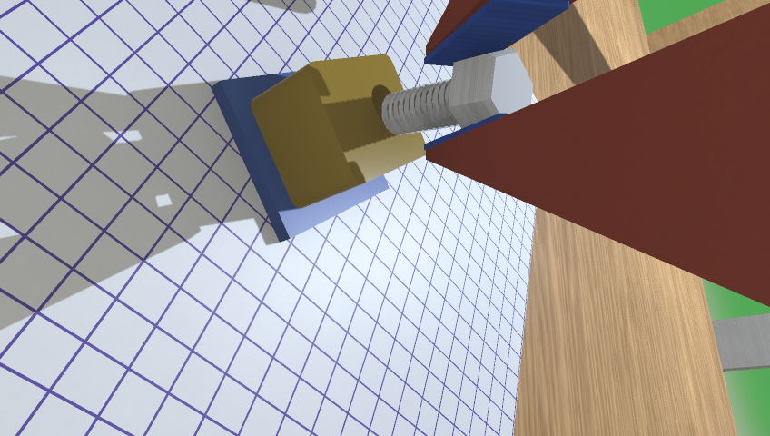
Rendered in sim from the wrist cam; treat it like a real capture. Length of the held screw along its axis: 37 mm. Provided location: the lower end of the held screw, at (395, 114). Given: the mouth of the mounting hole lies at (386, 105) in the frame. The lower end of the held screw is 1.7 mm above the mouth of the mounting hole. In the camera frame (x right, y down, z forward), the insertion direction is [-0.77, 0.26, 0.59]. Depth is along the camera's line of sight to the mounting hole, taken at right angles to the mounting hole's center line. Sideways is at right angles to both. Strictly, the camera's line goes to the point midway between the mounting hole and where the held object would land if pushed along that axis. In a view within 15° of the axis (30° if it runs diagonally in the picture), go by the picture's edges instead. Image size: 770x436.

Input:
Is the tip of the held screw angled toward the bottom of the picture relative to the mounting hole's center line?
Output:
No
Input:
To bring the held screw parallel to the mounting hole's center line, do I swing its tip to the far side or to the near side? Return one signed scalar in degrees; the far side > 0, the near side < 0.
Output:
-13
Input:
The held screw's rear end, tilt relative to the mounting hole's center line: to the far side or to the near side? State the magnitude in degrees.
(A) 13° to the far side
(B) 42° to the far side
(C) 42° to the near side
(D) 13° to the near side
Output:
D
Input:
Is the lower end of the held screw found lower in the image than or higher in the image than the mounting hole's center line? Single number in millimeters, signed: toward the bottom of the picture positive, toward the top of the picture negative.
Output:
3
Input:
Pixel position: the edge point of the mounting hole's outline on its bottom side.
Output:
(395, 125)
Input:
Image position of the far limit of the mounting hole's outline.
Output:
(396, 100)
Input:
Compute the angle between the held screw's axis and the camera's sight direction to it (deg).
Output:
47°
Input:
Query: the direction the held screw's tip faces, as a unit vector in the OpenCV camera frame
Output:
[-0.71, 0.00, 0.71]
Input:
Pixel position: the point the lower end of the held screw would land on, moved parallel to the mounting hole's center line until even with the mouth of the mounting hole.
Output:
(390, 116)
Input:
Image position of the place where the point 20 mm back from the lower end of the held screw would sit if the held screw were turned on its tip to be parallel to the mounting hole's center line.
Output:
(456, 84)
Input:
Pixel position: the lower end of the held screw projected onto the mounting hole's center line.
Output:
(390, 102)
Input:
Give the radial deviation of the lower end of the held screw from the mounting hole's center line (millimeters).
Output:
3 mm
